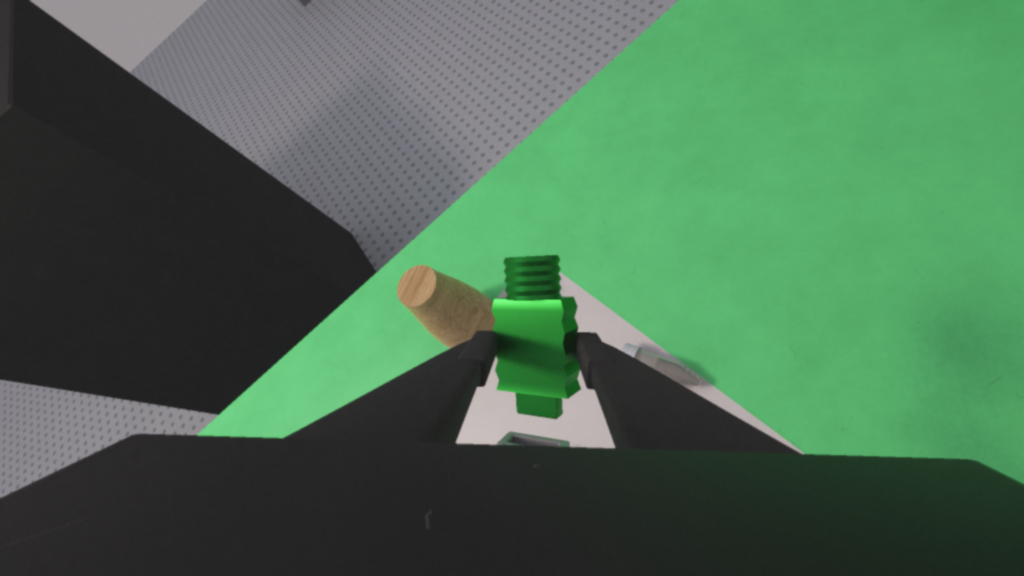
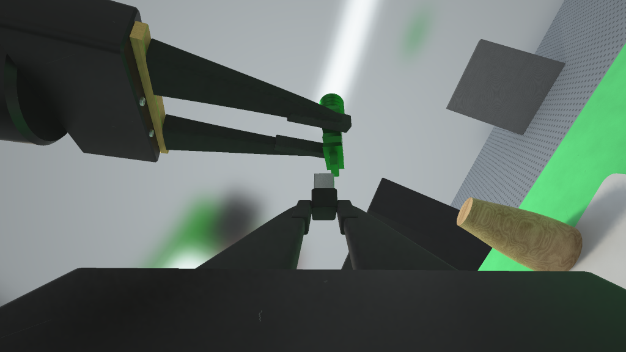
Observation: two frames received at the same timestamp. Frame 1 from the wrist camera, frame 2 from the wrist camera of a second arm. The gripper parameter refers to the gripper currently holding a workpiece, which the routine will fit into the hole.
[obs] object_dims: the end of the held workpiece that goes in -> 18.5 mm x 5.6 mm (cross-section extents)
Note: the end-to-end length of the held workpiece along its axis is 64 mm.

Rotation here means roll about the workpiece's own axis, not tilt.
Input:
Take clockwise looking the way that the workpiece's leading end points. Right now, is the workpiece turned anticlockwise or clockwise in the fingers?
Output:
Clockwise

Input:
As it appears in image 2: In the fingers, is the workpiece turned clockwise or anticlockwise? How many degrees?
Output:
27.7° anticlockwise

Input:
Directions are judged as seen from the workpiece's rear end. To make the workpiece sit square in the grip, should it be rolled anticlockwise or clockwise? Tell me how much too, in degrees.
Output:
27.7° anticlockwise
